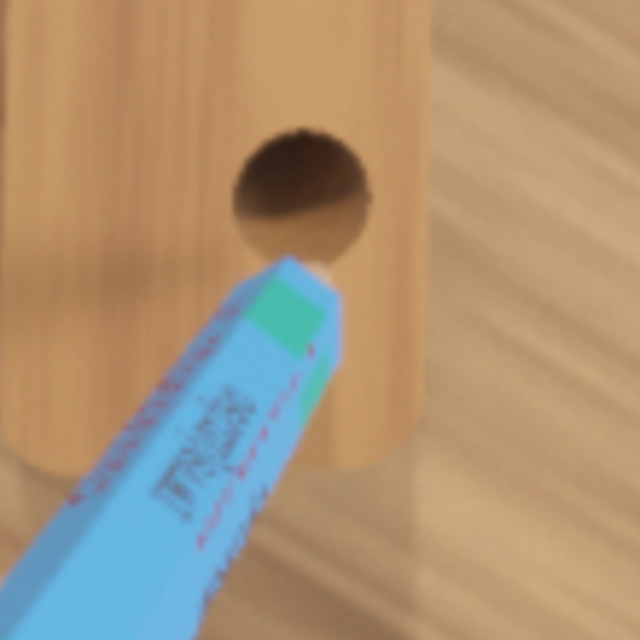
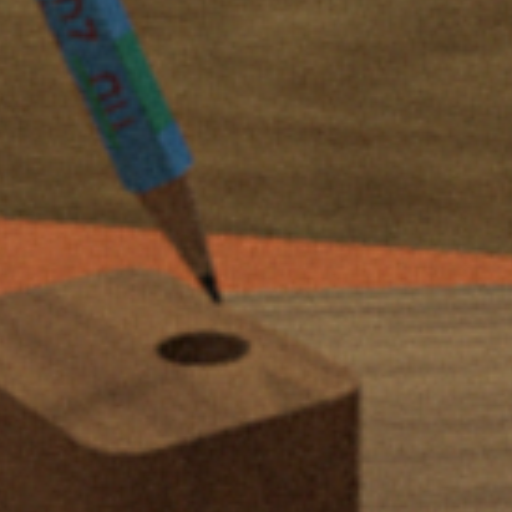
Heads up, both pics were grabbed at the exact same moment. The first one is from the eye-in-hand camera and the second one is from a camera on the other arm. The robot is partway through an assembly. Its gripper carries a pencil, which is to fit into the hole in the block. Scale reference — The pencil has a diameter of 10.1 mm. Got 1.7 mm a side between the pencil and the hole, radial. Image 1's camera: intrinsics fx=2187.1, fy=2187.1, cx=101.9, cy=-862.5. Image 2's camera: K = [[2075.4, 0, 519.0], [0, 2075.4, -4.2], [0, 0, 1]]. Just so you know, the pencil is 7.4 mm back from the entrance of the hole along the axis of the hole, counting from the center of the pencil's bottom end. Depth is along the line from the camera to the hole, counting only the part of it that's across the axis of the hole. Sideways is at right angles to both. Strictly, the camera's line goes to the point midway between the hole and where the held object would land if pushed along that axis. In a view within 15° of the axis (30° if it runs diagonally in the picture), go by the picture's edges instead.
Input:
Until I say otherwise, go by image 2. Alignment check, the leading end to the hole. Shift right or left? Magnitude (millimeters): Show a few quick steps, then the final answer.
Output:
Leading end at (218, 303), hole at (202, 348)
Gap along the axis ≈ 7.4 mm
Pushed straight in, it lands at (218, 353)
Its miss has a component of 16.1 px right
Scale that way ≈ 7.21 px/mm
Offset = 16.1 / 7.21 = 2.2 mm
Final answer: left, 2.2 mm
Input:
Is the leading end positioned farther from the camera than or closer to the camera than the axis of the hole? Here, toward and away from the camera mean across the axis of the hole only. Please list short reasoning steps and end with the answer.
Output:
Image 2: leading end at (218, 303), hole at (202, 348)
Image 1: leading end at (324, 267), hole at (302, 199)
Let g be the gap along the axis, d the offset away from image 2's camera, and s the offset to the right in image 2
s ≈ 2.2 mm
In image 2 it looks 6.1 mm out along the axis: 0.93 g + 0.36 d = 6.1
In image 1 it looks -0.3 mm across the axis (right is positive): 0.81 d + 0.59 s = -0.3
Solving: g = 7.3 mm, d = -2.0 mm
Final answer: closer
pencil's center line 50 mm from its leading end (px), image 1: (218, 428)
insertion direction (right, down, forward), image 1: [-0.08, 0.03, 1.00]
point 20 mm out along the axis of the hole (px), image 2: (202, 212)
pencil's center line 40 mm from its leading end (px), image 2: (99, 46)
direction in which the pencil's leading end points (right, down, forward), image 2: [0.37, 0.90, 0.23]
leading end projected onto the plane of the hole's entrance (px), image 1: (310, 230)
